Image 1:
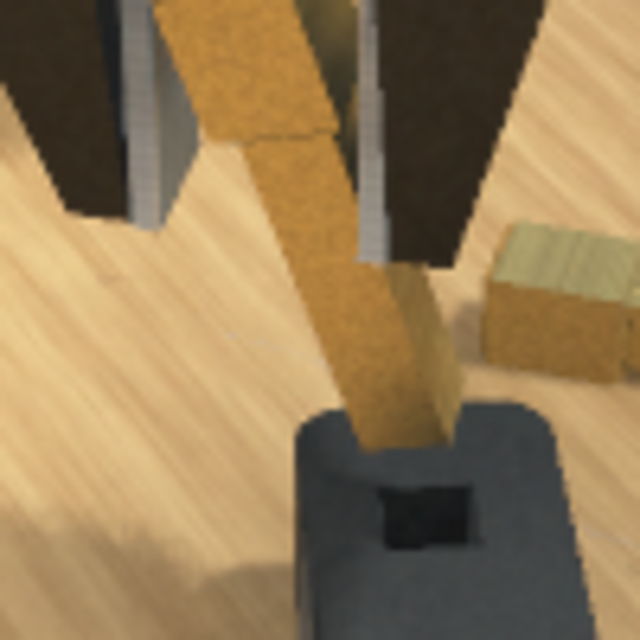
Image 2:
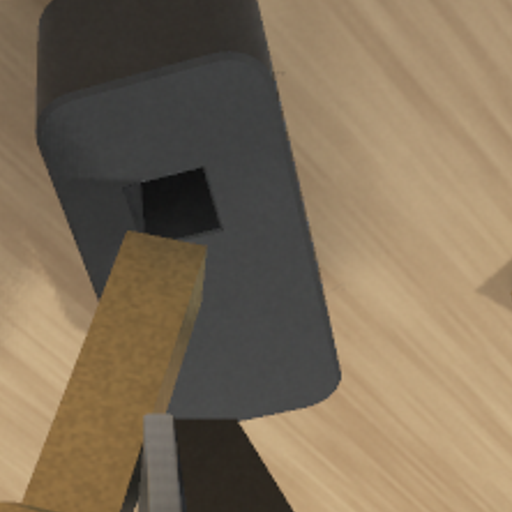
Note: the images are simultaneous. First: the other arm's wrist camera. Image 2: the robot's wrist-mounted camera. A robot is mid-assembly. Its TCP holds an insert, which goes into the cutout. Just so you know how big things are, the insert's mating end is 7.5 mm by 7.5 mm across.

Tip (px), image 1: [414, 416]
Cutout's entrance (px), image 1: [427, 515]
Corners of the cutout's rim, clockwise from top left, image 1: [377, 487], [468, 483], [479, 543], [386, 548]
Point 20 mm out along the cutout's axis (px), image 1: [433, 325]
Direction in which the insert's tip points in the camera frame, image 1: [0.29, 0.69, 0.66]
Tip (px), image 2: [164, 267]
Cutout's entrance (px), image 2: [173, 209]
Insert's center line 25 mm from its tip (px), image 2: [91, 476]
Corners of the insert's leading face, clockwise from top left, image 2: [127, 230], [207, 246], [201, 303], [124, 287]
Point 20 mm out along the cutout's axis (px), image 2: [187, 348]
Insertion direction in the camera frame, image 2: [0.01, -0.71, 0.71]
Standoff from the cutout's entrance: 9.9 mm
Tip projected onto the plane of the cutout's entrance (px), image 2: [159, 203]
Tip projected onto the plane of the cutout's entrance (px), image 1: [412, 507]
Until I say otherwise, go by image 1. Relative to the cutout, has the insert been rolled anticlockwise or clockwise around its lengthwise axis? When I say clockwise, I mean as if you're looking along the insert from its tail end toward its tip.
Clockwise
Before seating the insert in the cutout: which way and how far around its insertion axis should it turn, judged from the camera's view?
counterclockwise 18°
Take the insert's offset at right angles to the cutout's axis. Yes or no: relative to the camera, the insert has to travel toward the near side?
Yes
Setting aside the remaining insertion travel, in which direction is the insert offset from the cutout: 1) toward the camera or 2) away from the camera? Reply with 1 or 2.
2
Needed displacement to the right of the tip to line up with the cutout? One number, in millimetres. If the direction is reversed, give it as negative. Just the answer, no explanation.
1.3
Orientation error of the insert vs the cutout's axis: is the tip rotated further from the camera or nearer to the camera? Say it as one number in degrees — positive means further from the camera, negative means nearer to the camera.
2
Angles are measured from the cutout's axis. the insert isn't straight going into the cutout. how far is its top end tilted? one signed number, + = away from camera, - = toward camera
-2°
